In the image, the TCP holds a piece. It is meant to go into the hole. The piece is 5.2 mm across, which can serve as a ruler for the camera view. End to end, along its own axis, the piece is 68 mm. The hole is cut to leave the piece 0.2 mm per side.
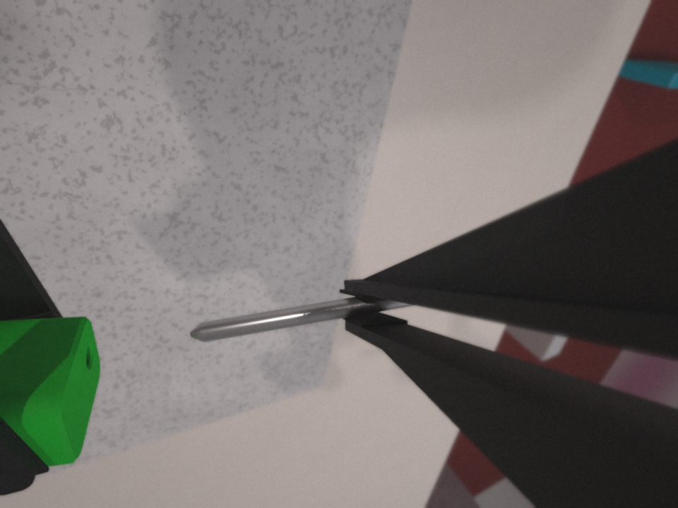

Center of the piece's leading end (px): (190, 334)
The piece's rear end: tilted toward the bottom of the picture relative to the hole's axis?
No
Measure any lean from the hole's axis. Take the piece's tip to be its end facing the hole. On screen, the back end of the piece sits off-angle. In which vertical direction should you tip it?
Down
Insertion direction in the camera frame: [-0.96, 0.02, -0.29]
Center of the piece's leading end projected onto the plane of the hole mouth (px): (83, 341)
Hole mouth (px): (89, 356)
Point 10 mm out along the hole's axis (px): (132, 352)
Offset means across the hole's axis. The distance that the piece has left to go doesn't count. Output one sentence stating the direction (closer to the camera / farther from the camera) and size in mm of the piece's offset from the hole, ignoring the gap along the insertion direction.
The piece is 6.5 mm closer to the camera.
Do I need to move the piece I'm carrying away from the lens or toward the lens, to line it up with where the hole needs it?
I need to move it away from the lens.
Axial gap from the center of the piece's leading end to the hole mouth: 24.6 mm
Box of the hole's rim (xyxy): [86, 344, 92, 367]
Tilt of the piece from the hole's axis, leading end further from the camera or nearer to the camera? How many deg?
9 degrees further
